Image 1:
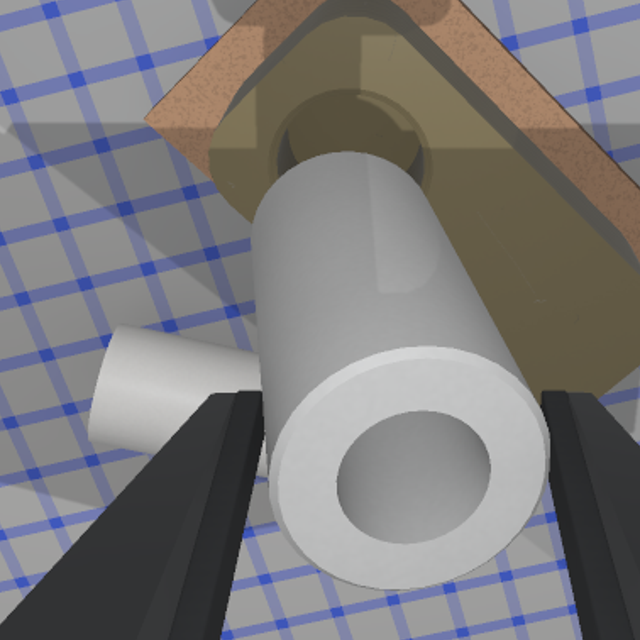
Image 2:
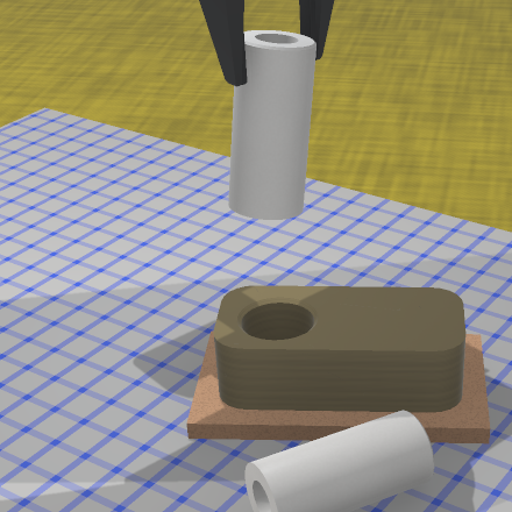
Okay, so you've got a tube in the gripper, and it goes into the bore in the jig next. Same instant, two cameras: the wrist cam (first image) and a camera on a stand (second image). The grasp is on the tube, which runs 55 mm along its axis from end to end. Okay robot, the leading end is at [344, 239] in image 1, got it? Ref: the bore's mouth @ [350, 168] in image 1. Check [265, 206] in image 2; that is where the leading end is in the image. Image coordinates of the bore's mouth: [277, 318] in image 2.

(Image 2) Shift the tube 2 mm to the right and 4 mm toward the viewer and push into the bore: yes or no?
No. Tilt the tube's rear end 7 deg to the left and 6 deg toward the viewer, pivoting on its leading end. Then make that move, and push it straight in.
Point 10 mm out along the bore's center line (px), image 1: [348, 188]
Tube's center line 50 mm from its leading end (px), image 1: [405, 449]
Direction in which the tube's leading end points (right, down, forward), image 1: [-0.17, -0.35, 0.92]
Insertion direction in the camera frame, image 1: [-0.02, -0.36, 0.93]
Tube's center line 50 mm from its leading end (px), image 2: [275, 53]
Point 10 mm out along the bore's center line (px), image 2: [276, 293]
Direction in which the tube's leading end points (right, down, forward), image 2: [-0.10, 0.88, 0.47]
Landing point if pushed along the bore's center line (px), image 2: [272, 313]
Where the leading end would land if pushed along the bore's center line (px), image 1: [354, 146]
